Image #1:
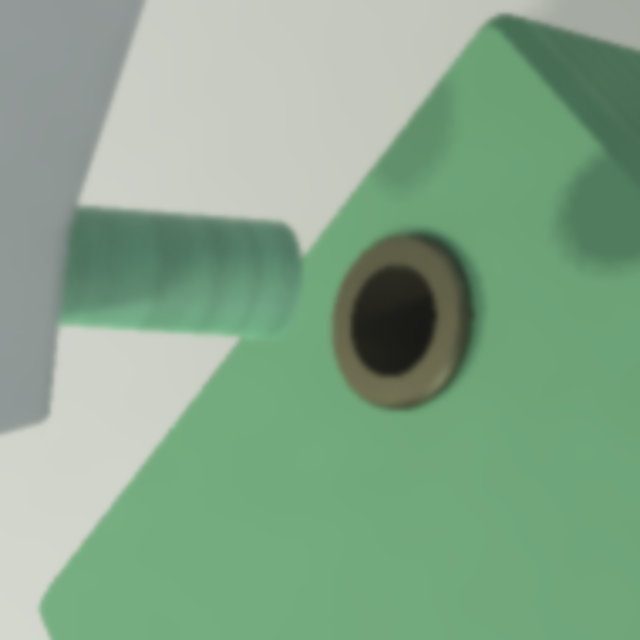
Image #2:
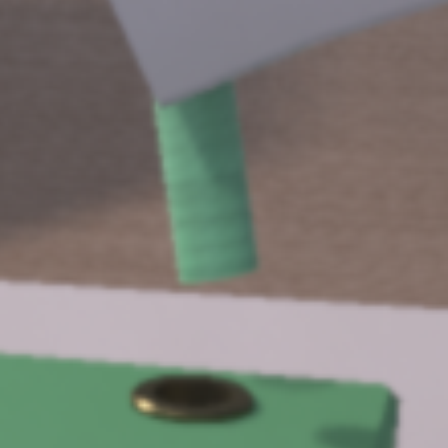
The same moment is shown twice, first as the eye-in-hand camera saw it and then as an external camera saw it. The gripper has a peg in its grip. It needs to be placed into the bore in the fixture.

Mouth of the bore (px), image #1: (392, 320)
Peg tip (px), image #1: (273, 279)
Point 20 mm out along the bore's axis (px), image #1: (201, 291)
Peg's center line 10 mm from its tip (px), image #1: (151, 271)
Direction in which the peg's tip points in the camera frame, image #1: [0.97, 0.06, 0.25]
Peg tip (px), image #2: (219, 274)
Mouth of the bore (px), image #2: (192, 393)
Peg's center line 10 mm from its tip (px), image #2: (207, 186)
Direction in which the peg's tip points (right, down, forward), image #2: [0.17, 0.95, 0.26]
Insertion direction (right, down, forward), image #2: [0.00, 0.89, 0.45]
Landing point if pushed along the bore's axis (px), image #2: (211, 394)
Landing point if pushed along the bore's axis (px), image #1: (408, 301)

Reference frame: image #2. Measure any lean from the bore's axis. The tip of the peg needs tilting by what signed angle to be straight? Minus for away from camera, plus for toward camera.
-10°

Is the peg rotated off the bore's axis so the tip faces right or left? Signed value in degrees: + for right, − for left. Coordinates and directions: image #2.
+12

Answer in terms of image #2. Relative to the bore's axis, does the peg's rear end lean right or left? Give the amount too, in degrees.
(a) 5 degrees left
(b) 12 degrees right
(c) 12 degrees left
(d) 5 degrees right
c

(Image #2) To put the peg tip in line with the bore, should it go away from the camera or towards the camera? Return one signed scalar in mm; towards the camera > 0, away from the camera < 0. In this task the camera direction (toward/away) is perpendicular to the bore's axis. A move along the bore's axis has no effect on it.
-0.2

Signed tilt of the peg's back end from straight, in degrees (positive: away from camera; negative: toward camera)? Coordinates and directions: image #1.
+15°

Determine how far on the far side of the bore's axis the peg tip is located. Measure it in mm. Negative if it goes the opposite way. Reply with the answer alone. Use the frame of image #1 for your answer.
-1.3

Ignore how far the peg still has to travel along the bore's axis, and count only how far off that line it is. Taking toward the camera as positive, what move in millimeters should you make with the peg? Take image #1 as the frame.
-1.3 mm
